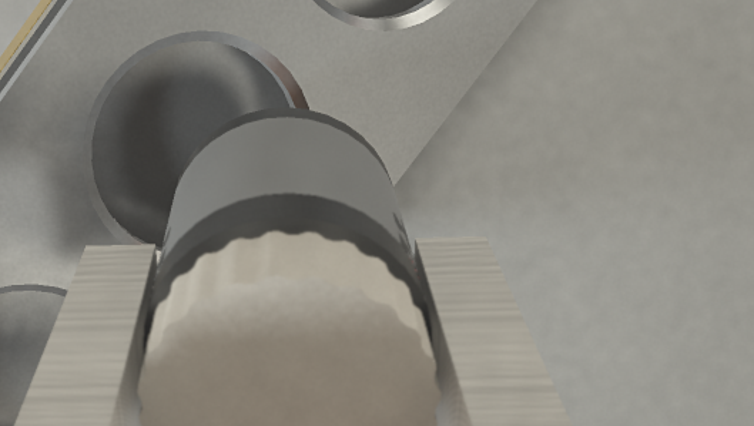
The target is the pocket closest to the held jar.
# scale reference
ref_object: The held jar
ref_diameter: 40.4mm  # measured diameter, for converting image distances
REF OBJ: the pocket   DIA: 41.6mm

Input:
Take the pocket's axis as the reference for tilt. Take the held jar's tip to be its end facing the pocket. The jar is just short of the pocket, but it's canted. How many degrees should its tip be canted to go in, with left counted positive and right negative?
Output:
+20°
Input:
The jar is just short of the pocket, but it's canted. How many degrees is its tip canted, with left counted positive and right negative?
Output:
-20°
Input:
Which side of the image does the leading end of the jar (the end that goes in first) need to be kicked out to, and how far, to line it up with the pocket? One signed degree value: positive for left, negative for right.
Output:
20°
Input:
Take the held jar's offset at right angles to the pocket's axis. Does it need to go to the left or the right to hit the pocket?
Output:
left
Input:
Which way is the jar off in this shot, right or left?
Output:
It's off to the right.
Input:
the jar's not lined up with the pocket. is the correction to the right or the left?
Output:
to the left
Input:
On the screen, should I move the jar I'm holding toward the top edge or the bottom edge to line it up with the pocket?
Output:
top
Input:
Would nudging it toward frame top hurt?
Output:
No
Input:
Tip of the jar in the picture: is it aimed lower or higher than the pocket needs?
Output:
higher
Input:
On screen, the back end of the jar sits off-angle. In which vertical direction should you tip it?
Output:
Up
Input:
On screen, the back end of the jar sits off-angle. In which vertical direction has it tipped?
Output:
Down
